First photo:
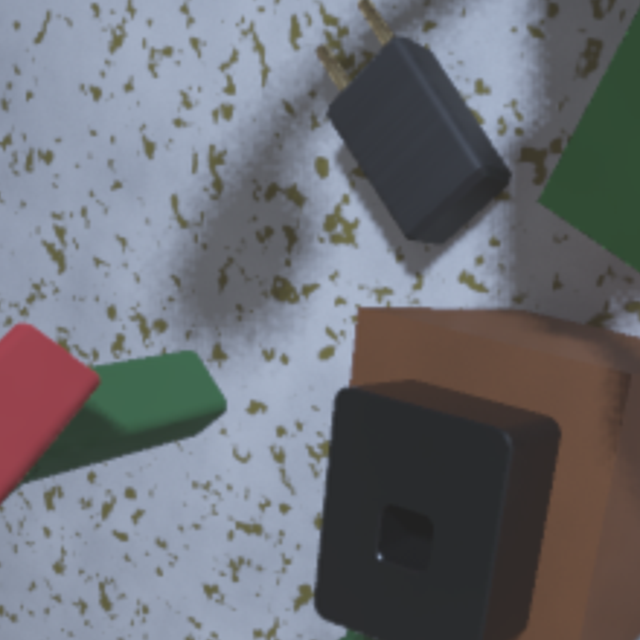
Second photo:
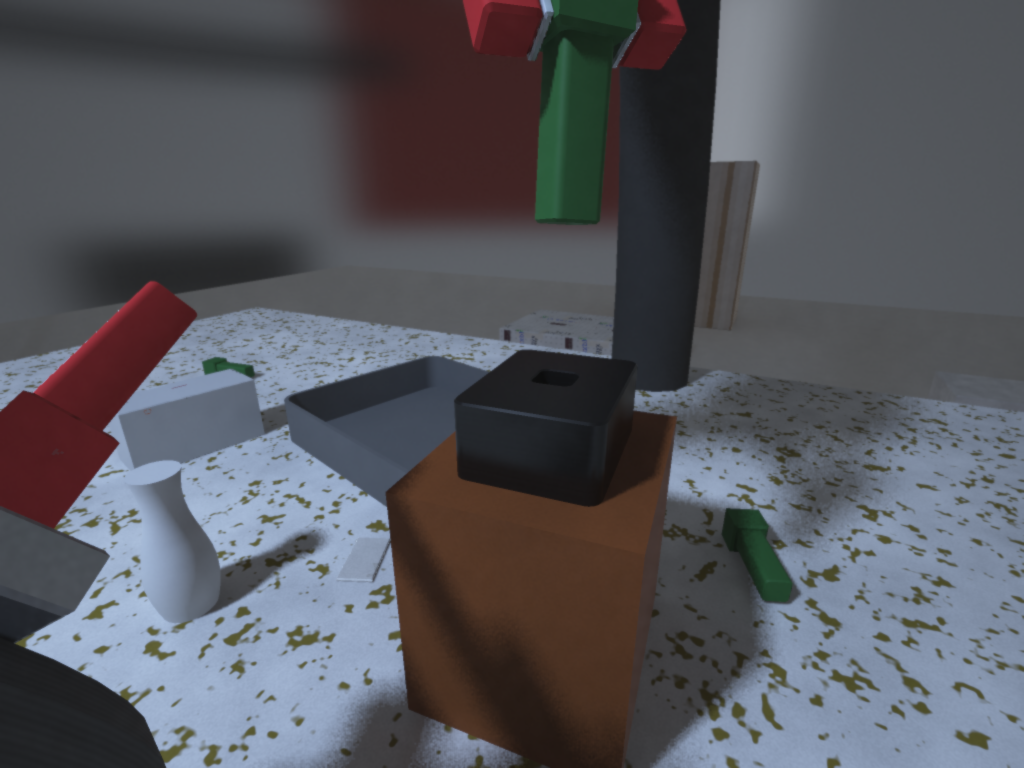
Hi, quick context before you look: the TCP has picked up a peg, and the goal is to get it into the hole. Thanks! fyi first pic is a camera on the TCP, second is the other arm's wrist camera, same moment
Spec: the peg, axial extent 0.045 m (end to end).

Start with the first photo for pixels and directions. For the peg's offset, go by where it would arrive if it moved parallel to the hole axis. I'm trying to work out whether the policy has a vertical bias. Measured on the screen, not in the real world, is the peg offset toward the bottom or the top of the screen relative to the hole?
Top
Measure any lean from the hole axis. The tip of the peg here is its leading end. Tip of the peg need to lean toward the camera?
No
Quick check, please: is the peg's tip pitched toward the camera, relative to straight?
Yes
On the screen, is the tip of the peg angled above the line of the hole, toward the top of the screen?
Yes
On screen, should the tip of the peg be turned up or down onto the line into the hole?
down
